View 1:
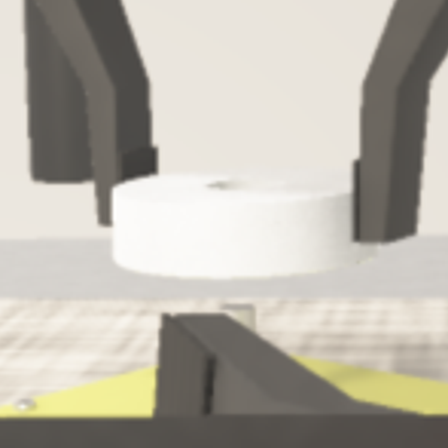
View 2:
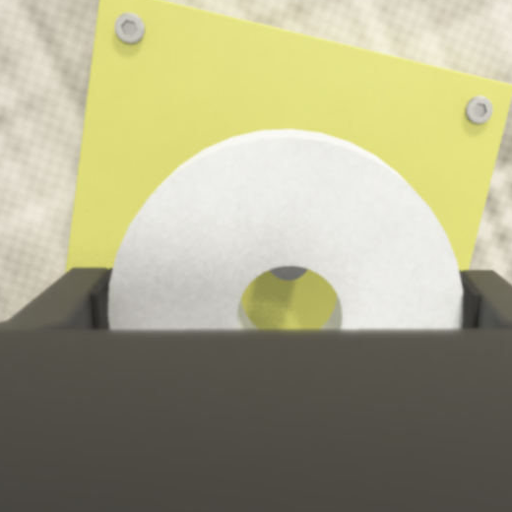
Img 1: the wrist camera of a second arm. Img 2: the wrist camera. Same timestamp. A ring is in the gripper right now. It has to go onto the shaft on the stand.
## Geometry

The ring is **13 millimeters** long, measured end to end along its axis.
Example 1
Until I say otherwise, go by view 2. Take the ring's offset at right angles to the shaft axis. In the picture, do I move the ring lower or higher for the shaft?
Move it higher in the picture.
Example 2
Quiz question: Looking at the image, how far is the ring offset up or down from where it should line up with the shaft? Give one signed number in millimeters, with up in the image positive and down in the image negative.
-3 mm
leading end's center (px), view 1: [245, 253]
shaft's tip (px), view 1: [236, 306]
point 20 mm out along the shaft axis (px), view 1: [235, 200]
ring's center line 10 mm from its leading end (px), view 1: [244, 200]
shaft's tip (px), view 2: [288, 259]
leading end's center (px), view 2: [289, 293]
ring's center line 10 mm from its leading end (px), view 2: [290, 311]
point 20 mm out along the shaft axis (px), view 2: [289, 290]
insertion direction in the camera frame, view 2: [-0.13, -0.31, 0.94]
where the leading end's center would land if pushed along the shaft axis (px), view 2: [288, 278]
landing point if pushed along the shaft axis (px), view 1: [246, 303]
